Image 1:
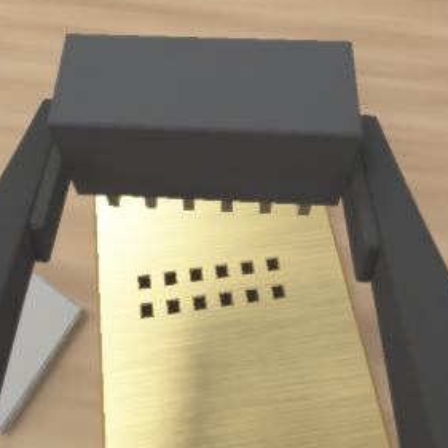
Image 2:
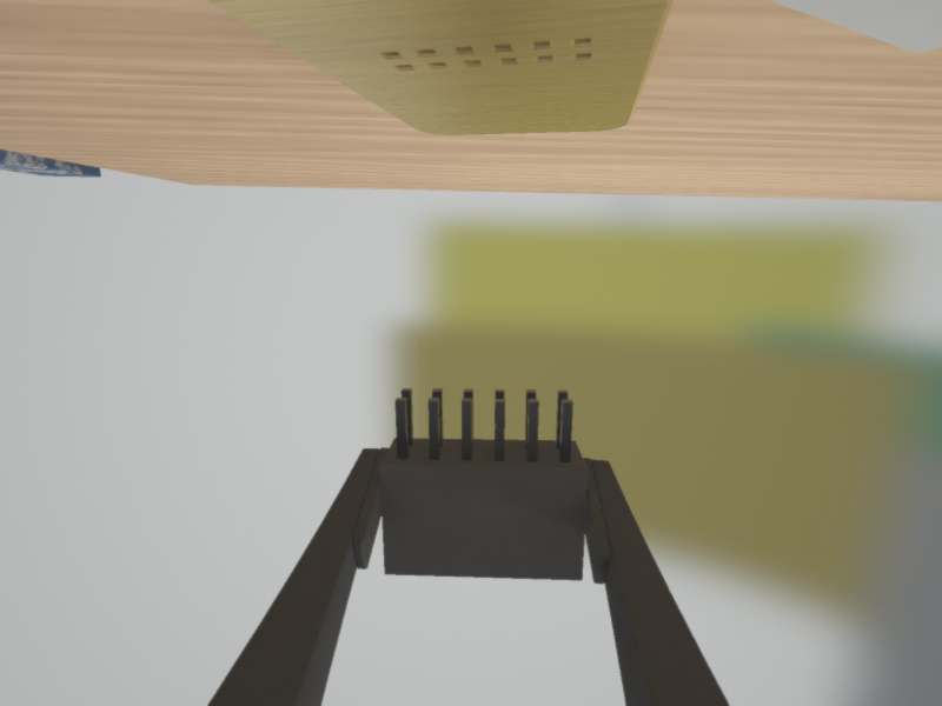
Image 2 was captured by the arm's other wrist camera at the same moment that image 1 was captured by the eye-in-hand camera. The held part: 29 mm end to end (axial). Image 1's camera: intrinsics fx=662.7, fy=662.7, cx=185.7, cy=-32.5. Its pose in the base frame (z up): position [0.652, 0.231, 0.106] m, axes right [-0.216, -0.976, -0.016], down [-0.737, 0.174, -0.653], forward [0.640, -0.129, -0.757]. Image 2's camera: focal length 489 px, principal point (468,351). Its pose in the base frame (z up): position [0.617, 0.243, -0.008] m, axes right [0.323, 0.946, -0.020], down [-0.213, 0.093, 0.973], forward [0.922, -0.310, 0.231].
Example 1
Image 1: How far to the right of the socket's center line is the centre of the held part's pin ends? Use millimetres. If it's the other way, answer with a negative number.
-0.9

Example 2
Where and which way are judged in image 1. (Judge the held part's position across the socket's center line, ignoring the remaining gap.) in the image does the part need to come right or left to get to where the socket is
right

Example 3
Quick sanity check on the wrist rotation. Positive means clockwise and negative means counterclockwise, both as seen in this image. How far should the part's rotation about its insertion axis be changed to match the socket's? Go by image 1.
-11°

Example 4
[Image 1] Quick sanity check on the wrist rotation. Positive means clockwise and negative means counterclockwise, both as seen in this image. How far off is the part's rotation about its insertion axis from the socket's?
11°

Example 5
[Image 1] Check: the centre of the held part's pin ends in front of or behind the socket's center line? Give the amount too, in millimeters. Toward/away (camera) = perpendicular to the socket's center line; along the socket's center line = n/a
in front, 0.2 mm

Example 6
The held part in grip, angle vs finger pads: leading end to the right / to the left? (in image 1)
right
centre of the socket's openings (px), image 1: (211,286)
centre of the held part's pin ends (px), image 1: (208,187)
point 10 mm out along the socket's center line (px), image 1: (211,270)
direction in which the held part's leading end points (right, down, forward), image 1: [0.04, 0.64, 0.77]
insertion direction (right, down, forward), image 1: [0.02, 0.65, 0.76]
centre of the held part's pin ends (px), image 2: (483,395)
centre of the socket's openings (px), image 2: (486,56)
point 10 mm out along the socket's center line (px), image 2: (484,135)
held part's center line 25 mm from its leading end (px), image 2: (483,537)
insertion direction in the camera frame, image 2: [0.02, -0.97, -0.23]
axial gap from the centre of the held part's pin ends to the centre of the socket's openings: 48.1 mm
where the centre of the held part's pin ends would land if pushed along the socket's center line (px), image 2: (493,55)
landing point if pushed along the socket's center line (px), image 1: (206,287)
